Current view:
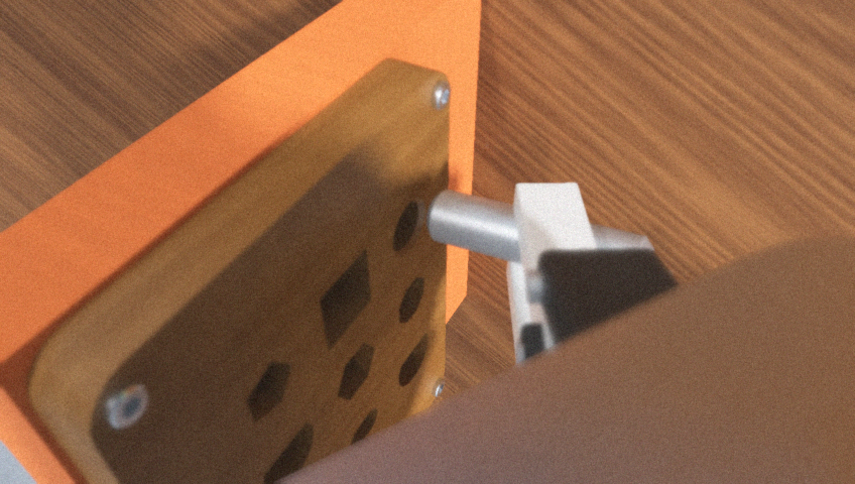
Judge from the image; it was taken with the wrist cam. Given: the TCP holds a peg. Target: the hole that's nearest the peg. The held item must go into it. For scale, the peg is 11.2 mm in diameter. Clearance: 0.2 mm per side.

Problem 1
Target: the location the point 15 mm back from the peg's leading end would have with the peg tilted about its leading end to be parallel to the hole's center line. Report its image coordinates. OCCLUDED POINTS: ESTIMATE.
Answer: (500, 237)
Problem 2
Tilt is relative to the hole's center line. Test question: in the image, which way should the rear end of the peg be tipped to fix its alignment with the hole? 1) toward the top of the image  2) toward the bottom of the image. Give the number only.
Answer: 2
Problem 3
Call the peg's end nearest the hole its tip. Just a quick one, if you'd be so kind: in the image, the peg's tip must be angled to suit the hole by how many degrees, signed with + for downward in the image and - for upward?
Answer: -5°
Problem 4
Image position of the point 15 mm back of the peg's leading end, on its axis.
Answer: (500, 230)
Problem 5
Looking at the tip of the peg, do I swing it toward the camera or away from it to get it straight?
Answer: Toward
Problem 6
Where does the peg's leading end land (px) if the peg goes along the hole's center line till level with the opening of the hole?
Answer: (412, 205)
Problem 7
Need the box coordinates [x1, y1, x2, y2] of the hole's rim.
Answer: [395, 202, 422, 252]
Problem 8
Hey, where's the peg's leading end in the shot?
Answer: (435, 213)
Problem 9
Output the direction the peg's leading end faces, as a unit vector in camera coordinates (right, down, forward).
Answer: [-0.87, -0.24, 0.43]
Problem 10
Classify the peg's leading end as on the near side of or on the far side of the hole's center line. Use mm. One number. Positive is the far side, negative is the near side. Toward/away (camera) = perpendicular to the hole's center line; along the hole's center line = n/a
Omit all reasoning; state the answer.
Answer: -3
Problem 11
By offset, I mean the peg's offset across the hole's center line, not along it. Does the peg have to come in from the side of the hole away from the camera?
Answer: No
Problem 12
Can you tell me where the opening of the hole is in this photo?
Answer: (409, 227)
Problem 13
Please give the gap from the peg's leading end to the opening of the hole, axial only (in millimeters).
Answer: 6 mm
